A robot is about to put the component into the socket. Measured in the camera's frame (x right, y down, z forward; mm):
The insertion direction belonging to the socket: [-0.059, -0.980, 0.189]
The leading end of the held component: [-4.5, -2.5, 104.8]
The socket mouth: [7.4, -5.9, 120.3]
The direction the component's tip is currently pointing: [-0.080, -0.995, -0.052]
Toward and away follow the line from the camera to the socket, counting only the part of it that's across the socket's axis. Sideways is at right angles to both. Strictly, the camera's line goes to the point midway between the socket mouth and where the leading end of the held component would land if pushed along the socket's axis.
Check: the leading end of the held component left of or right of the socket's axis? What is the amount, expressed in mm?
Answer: 11.8 mm left
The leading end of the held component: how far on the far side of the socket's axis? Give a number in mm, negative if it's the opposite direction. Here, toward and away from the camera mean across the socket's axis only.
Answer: -14.9
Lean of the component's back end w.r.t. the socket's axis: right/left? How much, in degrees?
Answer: 1° right
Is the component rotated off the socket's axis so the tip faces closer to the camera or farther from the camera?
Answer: closer
